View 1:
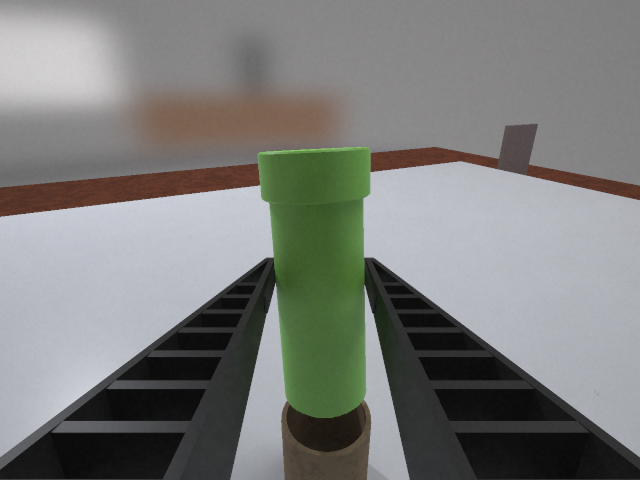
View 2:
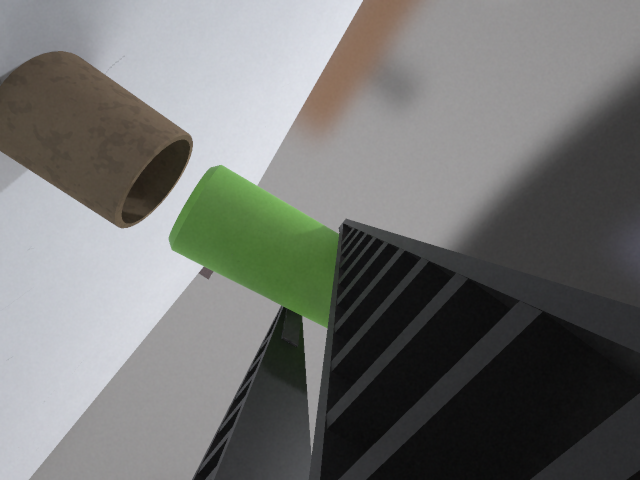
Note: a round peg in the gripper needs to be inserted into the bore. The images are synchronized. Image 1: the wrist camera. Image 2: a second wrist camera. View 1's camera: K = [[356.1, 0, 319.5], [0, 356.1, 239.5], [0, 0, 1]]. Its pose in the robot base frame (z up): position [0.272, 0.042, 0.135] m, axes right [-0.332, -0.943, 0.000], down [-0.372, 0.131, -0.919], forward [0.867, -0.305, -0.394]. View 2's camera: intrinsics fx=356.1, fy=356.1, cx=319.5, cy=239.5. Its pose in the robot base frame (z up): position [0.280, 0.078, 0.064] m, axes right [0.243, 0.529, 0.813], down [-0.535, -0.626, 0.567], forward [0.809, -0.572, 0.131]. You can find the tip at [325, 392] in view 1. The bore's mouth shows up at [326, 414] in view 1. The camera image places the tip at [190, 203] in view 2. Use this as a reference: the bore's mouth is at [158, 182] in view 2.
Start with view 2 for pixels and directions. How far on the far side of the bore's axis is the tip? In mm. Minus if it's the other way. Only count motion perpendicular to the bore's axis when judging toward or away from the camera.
-0.1

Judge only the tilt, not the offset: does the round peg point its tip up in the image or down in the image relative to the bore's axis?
Down

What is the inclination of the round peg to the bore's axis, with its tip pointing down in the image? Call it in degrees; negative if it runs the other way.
6

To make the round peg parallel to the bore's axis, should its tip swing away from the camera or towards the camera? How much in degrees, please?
Away, 7 degrees

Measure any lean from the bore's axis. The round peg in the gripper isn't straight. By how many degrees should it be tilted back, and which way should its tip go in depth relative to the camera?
7°, tip away from the camera
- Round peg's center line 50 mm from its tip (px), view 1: [318, 246]
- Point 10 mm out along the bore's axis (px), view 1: [326, 392]
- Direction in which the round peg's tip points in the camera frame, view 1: [0.05, 0.97, 0.26]
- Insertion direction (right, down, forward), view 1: [0.00, 0.92, 0.39]
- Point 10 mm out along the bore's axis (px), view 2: [190, 204]
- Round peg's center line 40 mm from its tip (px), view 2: [315, 271]
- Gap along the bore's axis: 9.9 mm
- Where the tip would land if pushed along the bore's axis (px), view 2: [158, 181]
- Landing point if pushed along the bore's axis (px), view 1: [325, 414]

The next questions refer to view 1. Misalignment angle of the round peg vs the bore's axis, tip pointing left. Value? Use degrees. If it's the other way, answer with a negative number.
-3

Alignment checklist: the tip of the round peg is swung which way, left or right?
right

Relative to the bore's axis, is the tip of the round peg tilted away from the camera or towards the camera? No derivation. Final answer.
Towards
